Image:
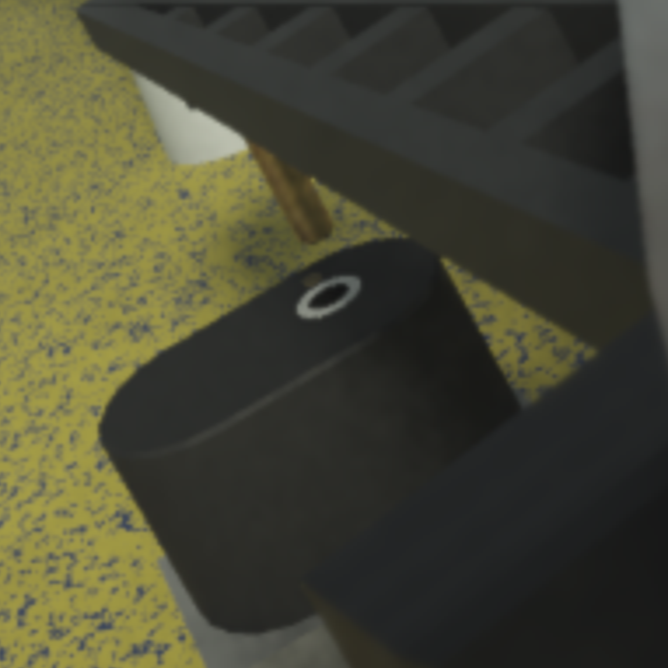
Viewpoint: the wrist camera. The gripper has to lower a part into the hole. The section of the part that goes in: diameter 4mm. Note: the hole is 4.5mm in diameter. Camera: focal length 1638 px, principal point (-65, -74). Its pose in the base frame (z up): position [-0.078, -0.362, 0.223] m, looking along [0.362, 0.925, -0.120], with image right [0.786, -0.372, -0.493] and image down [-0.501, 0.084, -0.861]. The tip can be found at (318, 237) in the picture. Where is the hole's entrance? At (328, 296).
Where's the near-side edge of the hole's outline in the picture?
(333, 305)

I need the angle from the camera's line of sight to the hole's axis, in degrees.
66 deg

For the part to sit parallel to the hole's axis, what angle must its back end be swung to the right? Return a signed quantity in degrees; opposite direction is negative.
-1

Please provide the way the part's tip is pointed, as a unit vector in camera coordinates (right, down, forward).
[0.48, 0.87, 0.11]

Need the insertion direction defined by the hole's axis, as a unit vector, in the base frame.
[0.00, 0.00, -1.00]

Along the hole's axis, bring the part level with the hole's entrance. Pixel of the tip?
(347, 289)

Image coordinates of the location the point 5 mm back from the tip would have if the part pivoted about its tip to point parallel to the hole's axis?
(295, 195)

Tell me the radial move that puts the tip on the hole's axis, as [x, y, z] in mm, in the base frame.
[-1.6, 1.3, 0.0]

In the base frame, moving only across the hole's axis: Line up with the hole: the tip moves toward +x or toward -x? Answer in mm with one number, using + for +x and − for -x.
-1.6

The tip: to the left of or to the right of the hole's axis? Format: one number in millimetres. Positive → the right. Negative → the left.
2.0

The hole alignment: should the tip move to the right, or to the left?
Left

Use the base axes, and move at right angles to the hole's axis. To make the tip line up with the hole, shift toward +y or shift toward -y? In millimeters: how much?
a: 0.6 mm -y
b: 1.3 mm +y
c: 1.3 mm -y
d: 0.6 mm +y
b
